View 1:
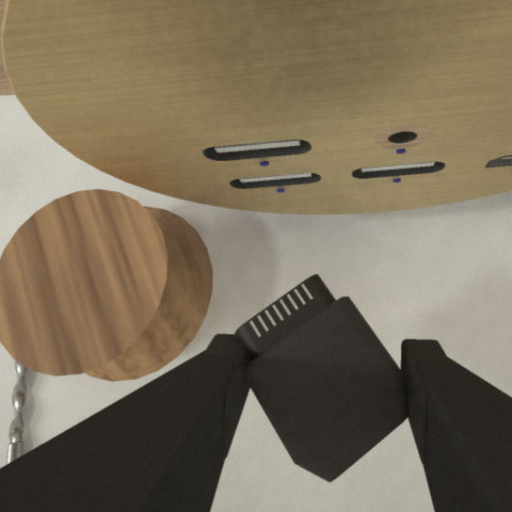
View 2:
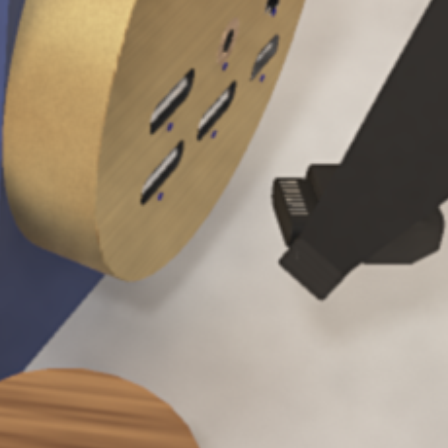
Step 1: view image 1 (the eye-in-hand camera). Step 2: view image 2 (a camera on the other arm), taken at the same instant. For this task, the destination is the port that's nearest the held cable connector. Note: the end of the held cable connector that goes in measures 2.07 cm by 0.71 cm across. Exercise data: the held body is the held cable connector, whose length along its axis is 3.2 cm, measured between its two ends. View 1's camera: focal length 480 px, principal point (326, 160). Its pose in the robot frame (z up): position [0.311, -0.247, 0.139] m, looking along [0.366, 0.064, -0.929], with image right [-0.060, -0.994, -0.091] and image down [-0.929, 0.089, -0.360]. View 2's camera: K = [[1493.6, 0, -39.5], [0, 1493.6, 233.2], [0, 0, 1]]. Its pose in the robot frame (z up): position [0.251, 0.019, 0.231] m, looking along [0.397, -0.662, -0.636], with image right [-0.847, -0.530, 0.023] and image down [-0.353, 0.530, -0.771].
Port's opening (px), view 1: (275, 181)
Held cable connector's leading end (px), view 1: (277, 302)
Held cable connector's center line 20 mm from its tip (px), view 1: (332, 389)
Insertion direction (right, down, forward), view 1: [-0.06, -0.93, 0.37]
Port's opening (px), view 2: (162, 172)
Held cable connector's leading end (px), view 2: (280, 211)
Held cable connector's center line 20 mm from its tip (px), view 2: (375, 213)
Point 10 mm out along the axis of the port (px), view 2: (204, 187)
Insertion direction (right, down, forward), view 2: [-0.85, -0.35, 0.40]
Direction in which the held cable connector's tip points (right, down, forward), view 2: [-1.00, -0.02, -0.02]
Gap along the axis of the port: 27.4 mm
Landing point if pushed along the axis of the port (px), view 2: (163, 168)
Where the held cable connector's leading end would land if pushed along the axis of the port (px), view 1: (274, 179)

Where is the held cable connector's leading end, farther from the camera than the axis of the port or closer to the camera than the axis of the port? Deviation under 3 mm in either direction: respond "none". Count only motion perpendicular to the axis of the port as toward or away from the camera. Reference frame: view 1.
none

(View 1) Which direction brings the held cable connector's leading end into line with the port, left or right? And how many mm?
0.2 mm right

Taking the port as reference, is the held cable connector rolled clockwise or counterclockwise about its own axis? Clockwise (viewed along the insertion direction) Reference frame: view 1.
Clockwise

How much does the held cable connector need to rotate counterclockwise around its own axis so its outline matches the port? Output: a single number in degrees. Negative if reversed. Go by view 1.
5.8

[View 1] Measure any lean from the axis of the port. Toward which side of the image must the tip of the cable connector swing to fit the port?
Right

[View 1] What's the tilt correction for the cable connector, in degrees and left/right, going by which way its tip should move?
31.4° right

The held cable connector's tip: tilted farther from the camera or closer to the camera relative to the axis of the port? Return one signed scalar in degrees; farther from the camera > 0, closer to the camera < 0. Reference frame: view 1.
6.4

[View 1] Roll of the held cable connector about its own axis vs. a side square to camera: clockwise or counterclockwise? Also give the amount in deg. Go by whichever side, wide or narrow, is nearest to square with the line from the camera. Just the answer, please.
0.5 degrees counterclockwise

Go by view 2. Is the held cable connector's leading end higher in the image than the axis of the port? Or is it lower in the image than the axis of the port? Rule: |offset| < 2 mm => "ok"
ok

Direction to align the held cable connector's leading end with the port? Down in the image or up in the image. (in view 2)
Down
